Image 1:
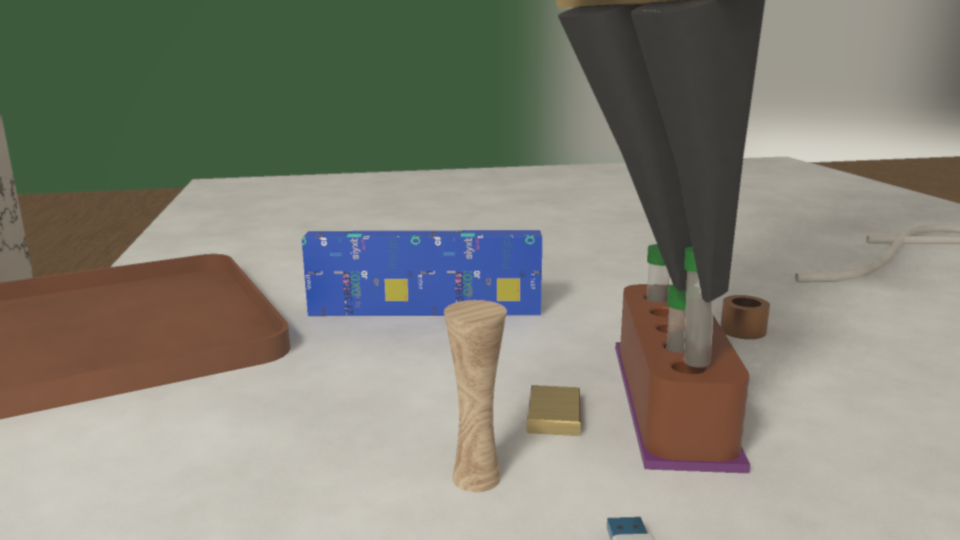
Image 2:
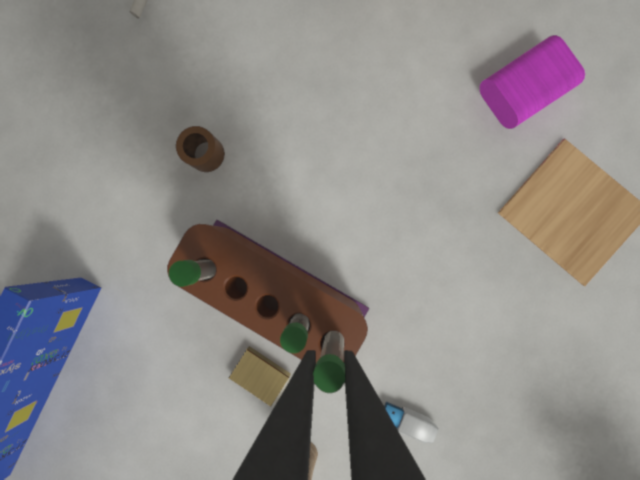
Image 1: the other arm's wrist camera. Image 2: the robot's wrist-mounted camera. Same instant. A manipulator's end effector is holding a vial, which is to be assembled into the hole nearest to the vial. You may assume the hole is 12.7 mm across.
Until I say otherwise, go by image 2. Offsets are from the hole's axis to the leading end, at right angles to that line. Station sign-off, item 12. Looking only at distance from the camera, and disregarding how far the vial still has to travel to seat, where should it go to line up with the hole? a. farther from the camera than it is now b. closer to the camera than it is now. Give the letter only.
a
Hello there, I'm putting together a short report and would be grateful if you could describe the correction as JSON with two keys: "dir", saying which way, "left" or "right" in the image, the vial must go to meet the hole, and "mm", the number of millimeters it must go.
{"dir": "left", "mm": 1.8}
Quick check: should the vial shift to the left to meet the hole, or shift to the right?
It should shift to the left.
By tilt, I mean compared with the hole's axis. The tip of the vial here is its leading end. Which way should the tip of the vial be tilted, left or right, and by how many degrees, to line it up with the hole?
Left, 3.4 degrees
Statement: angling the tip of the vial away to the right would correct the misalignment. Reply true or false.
false
